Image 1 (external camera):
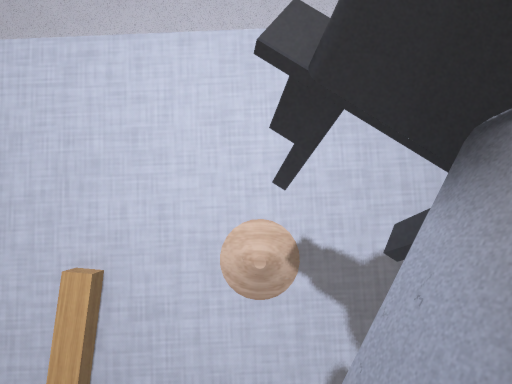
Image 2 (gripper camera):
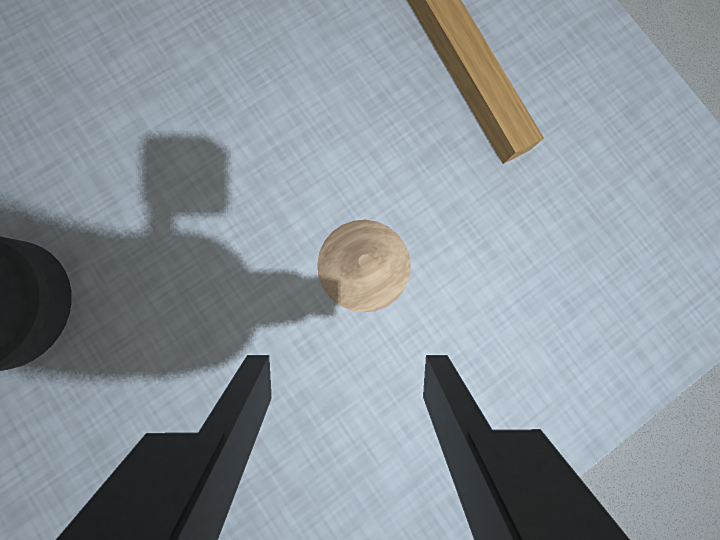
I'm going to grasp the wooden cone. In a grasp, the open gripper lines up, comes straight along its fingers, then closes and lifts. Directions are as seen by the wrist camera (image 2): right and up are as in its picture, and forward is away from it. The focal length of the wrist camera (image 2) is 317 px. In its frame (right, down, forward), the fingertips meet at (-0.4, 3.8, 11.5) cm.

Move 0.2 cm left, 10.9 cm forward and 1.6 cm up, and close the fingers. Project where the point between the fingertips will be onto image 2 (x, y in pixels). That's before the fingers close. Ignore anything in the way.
(351, 300)

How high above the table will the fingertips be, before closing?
0.5 cm

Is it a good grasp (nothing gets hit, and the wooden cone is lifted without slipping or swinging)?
No.
